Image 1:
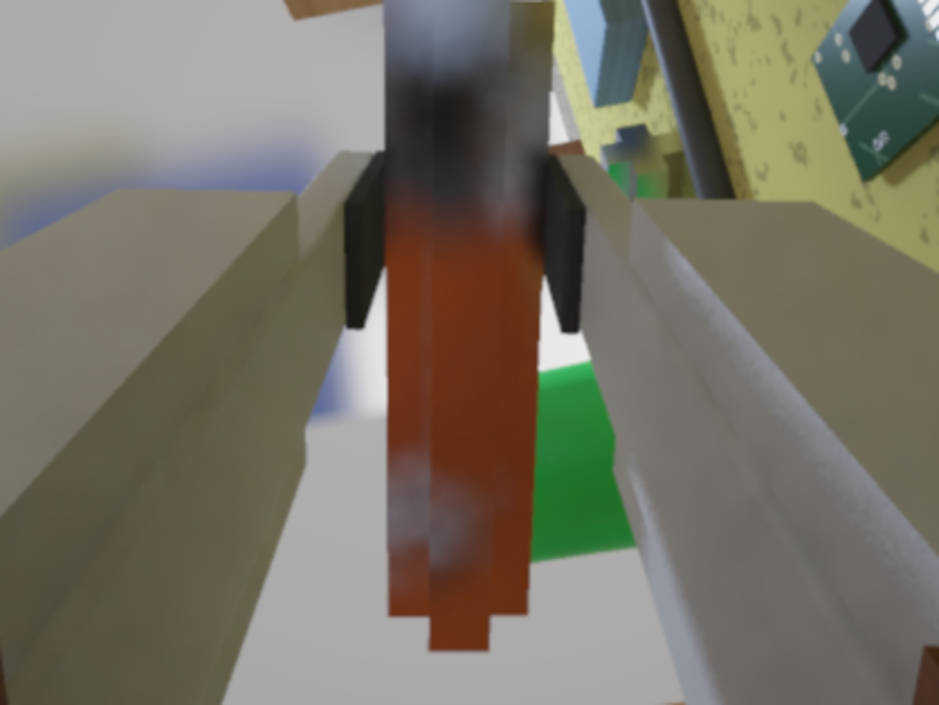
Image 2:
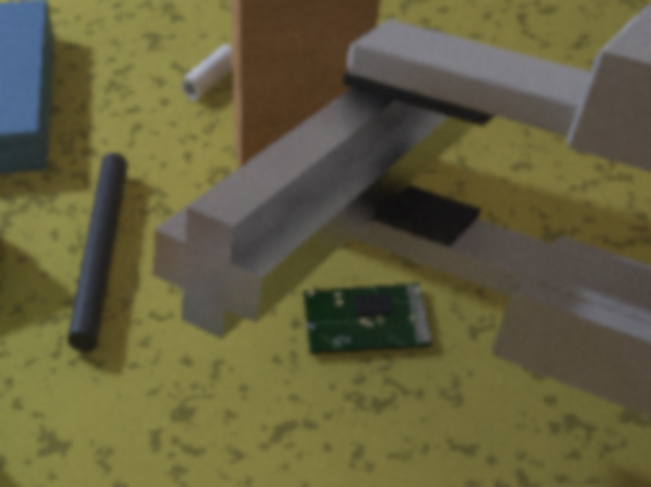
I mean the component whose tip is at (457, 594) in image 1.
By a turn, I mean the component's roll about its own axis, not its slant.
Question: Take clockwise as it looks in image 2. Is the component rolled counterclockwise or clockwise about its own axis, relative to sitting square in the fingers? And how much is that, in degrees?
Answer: Clockwise, 2°
